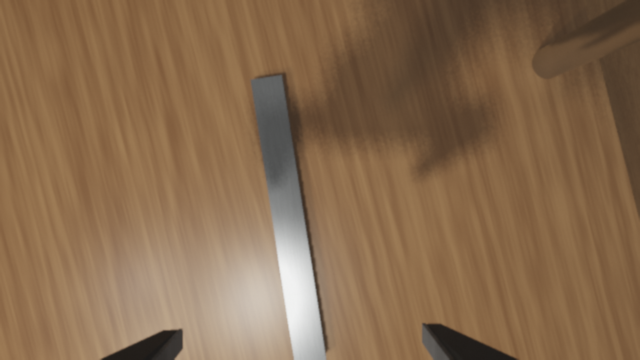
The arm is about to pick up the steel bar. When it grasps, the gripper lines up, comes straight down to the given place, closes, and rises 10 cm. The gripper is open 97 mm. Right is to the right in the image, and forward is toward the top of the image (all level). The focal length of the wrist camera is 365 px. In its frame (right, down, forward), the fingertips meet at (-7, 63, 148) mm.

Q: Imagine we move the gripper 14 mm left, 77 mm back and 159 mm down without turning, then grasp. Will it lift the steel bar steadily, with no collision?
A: No.

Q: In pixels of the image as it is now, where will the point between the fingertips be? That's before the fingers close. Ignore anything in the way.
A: (291, 346)

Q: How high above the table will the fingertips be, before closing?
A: 6 mm
